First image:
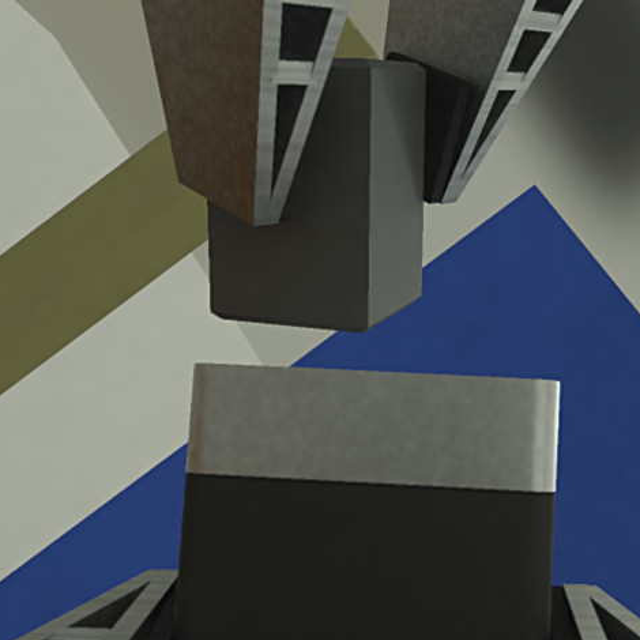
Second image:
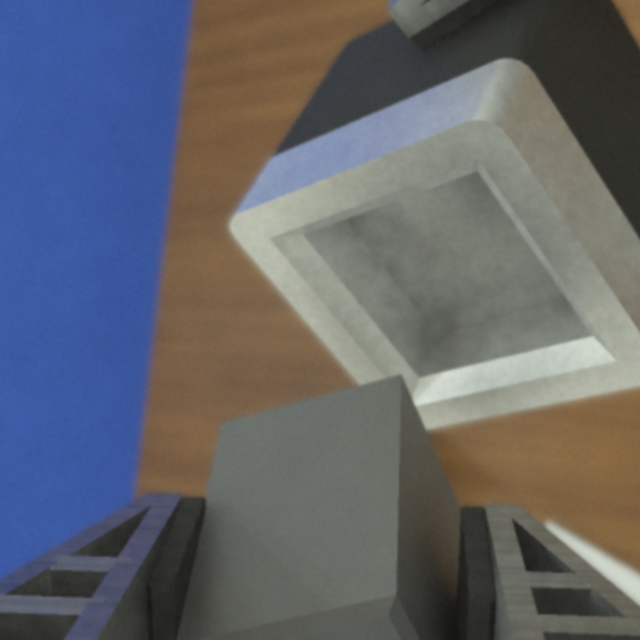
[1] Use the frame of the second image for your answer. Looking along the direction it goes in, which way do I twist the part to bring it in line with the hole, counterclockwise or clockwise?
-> Twist it 14° counterclockwise.
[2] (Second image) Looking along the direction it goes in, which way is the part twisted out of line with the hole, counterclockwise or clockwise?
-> It's twisted 14° clockwise out of line.
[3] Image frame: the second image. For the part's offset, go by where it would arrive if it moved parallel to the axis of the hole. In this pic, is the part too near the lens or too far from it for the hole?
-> Too far
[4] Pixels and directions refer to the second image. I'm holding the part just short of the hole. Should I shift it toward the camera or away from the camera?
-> I should shift it toward the camera.
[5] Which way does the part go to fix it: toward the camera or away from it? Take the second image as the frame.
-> Toward the camera, 18.4 mm.
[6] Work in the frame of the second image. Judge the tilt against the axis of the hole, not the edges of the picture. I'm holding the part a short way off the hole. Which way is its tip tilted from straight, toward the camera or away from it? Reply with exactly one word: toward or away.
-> away
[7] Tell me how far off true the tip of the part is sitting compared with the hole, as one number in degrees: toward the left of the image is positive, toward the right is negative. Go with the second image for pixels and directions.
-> 13°
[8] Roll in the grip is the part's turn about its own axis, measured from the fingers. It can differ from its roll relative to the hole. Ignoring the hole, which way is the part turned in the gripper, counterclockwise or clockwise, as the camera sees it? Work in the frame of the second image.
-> It's turned counterclockwise in the gripper.
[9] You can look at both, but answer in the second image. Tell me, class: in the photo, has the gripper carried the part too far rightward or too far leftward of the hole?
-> It has carried it too far leftward.
